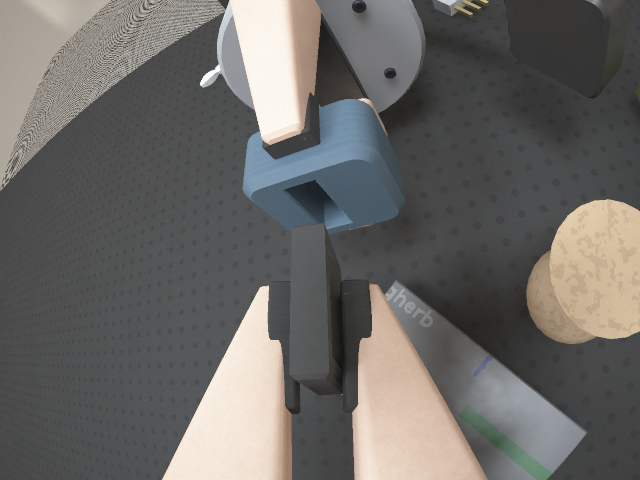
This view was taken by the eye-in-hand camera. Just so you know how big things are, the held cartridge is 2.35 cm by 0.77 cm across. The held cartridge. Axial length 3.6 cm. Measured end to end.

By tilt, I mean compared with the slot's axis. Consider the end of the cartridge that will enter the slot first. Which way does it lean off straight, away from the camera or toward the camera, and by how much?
Away from the camera, 7°

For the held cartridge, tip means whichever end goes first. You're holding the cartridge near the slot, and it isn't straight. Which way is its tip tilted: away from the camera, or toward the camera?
away

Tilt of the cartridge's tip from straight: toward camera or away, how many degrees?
Away, 7°

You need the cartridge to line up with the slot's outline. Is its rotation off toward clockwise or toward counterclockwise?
It's off toward clockwise.

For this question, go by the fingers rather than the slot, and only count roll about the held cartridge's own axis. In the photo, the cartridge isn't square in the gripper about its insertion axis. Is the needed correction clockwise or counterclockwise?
Clockwise

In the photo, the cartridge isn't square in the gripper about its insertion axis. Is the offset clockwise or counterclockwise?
Counterclockwise

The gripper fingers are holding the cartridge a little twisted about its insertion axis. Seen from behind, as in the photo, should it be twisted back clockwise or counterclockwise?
Clockwise

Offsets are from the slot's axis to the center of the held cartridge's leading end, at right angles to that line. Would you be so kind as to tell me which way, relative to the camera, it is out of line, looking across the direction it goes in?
Toward the camera

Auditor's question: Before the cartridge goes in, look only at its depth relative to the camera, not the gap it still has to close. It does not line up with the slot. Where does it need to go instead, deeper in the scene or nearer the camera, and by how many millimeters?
Deeper in the scene, 1.7 mm

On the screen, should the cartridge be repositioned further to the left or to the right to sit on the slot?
It should be repositioned further to the right.
